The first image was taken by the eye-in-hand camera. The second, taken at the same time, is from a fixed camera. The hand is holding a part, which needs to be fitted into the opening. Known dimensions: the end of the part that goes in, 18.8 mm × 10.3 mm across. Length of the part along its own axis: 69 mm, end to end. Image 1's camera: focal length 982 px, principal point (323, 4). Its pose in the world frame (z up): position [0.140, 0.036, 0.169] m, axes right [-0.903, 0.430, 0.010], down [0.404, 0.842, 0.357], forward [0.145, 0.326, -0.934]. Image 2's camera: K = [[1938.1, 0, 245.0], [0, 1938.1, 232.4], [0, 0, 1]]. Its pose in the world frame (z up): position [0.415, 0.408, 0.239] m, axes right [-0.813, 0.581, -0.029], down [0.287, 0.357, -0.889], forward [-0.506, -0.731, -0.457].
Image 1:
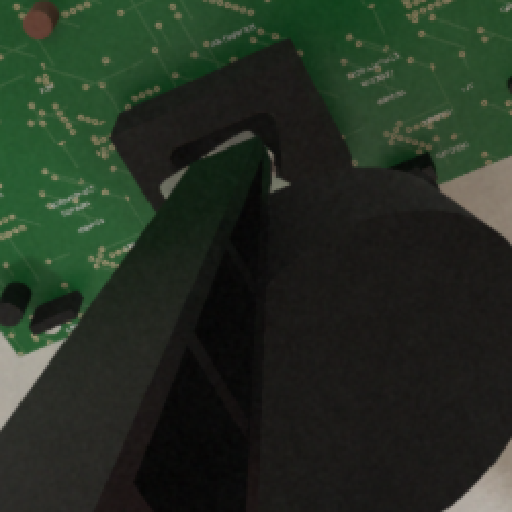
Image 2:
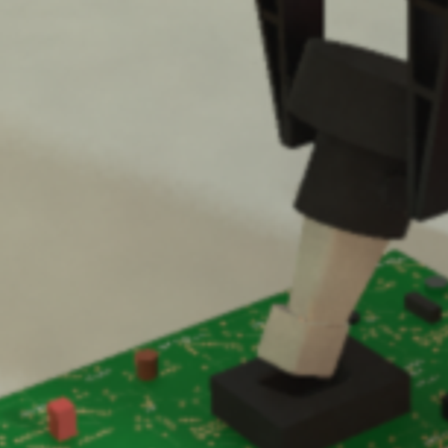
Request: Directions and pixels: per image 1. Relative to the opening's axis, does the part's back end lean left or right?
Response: Right
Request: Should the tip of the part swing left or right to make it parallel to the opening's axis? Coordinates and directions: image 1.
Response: Right
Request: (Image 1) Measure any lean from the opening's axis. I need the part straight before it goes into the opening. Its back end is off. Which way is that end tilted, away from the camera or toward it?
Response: Toward the camera.
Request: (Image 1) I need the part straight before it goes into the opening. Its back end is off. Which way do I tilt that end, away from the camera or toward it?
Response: Away from the camera.
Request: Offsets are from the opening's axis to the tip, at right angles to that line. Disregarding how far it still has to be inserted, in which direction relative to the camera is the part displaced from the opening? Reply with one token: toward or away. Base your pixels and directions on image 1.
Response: away
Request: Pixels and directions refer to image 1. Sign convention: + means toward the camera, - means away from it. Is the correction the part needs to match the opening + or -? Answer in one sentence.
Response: The correction is +.
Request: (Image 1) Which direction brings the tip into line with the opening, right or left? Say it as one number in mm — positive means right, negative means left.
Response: 2.5
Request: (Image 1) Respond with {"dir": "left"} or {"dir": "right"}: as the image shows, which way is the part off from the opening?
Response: {"dir": "left"}
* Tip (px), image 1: (215, 178)
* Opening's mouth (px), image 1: (232, 160)
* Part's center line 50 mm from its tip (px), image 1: (322, 306)
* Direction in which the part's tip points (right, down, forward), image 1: [-0.38, -0.18, 0.91]
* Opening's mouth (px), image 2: (310, 375)
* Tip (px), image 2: (299, 365)
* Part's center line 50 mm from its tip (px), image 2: (372, 156)
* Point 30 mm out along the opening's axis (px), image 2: (308, 256)
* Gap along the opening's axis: 3.7 mm
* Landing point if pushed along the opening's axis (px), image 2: (299, 379)
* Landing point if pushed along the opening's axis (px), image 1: (217, 167)
